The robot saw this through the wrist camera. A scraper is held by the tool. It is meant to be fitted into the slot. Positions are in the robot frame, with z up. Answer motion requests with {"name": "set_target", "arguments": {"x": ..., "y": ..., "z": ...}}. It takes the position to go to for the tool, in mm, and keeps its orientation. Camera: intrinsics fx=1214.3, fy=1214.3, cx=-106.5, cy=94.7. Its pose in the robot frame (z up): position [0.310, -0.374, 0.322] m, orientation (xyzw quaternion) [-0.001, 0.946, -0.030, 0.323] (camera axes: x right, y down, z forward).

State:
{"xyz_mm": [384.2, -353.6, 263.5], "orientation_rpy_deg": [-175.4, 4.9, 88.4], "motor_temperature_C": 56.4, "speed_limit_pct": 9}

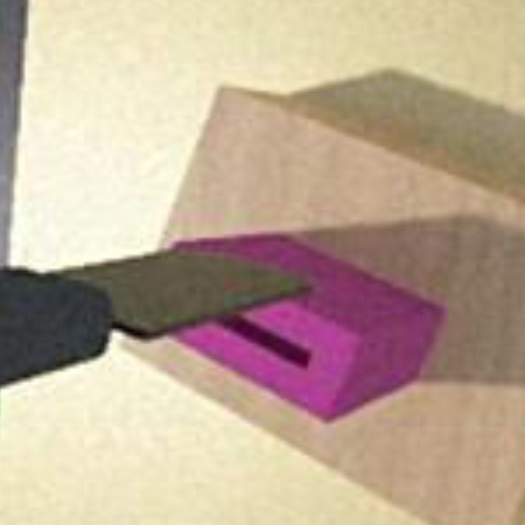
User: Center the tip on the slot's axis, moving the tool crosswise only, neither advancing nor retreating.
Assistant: {"name": "set_target", "arguments": {"x": 397.4, "y": -339.5, "z": 263.5}}

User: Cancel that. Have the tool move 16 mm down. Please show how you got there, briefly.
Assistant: Now at [384.2, -353.6, 263.5]
Move by [0.0, 0.0, -16.0]
x: 384.2 + 0.0 = 384.2
y: -353.6 + 0.0 = -353.6
z: 263.5 - 16.0 = 247.5
=> {"name": "set_target", "arguments": {"x": 384.2, "y": -353.6, "z": 247.5}}
